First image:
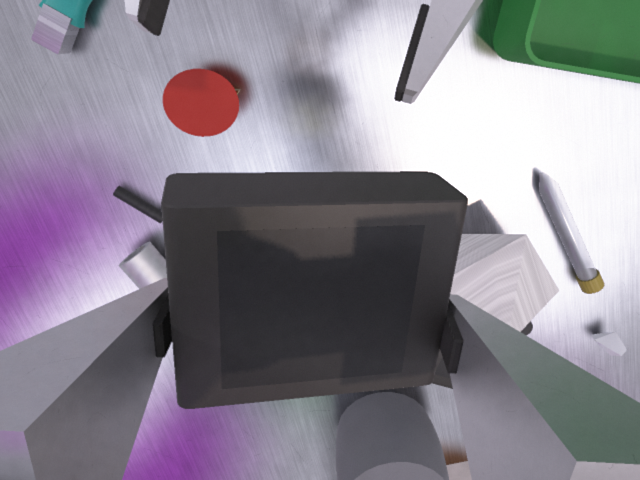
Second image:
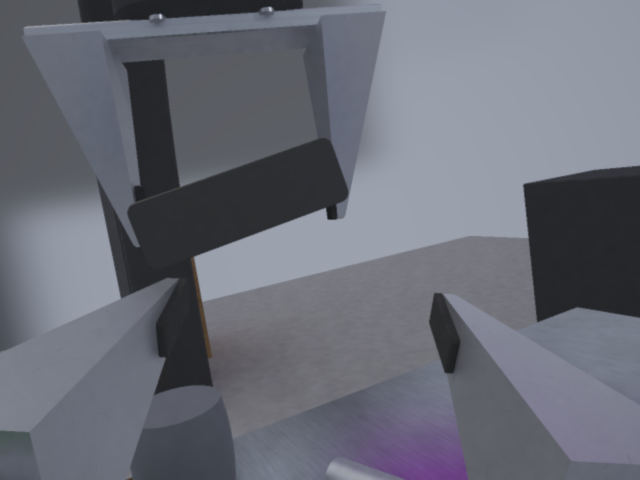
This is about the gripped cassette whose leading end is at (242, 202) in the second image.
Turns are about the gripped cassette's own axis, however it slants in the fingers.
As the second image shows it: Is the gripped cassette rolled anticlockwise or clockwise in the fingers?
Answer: anticlockwise
